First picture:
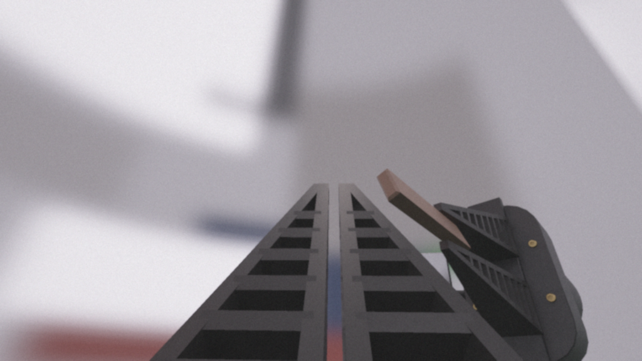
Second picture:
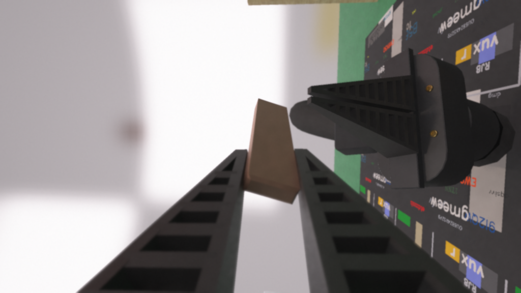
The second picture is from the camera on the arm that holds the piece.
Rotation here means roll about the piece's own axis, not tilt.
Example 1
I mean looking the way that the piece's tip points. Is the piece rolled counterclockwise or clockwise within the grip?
clockwise
